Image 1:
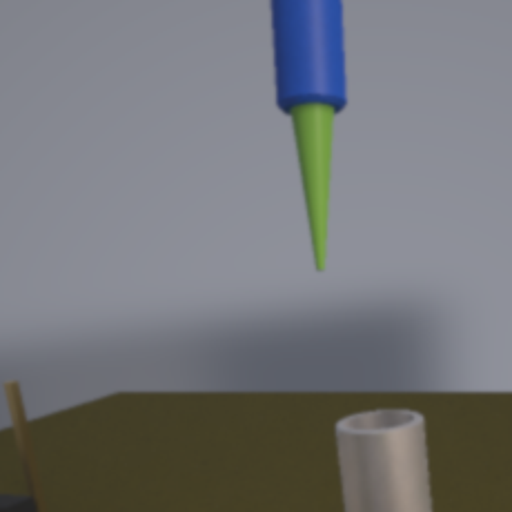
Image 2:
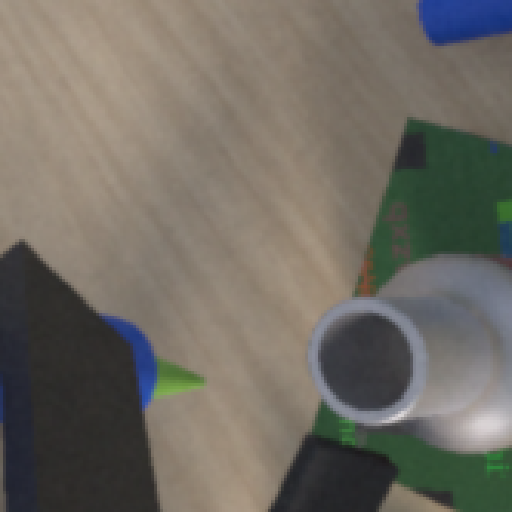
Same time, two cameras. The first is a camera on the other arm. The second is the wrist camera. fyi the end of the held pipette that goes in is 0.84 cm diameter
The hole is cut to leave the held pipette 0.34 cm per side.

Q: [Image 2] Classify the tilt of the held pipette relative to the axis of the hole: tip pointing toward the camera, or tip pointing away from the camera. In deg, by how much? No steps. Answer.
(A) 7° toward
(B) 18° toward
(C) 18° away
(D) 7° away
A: D
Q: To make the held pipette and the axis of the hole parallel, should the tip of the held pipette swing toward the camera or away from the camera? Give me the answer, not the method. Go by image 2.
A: Toward
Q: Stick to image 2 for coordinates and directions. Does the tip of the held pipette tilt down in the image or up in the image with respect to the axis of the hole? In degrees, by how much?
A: 4° down
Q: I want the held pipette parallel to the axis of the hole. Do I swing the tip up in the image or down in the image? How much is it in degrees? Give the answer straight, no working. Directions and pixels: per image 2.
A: 4° up
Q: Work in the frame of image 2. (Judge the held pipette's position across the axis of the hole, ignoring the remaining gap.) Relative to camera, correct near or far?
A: Near
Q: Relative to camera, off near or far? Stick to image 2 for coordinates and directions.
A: Far
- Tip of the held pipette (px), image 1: (320, 269)
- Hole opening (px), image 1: (379, 420)
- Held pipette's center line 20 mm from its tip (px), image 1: (315, 164)
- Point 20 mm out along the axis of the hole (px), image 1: (369, 328)
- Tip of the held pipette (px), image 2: (199, 381)
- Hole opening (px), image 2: (365, 360)
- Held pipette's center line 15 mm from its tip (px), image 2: (157, 377)
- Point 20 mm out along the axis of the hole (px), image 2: (311, 365)
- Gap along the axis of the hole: 33.4 mm
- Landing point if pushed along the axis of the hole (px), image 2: (299, 372)
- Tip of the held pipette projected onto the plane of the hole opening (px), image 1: (339, 432)
